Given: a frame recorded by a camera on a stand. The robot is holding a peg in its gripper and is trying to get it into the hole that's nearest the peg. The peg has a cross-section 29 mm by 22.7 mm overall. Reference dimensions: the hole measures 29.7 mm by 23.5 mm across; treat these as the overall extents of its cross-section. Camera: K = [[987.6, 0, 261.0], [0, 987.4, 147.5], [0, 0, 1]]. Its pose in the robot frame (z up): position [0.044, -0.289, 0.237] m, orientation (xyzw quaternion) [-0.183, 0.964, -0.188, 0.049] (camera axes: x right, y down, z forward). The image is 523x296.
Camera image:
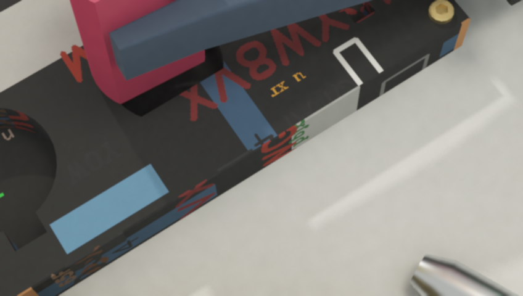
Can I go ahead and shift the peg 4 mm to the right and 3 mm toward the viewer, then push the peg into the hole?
Not yet. Swing the peg's back end 3° to the left, pivoting on its tip. Twist it 3° anticlockwise, as seen from its back end. Then make that move, and guide it straight in.
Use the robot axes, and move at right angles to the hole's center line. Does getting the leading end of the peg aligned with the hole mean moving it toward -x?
Yes
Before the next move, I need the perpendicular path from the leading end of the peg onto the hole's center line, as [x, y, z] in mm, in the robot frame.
[-4.6, 0.0, 0.0]
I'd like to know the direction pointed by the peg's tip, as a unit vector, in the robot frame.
[0.04, 0.02, -1.00]
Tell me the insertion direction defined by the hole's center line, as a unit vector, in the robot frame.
[0.00, 0.00, -1.00]
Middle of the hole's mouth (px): [165, 66]
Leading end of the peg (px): [147, 56]
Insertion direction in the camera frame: [0.03, 0.38, 0.92]
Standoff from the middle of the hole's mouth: 2 mm
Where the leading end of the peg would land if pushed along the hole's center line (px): [148, 61]
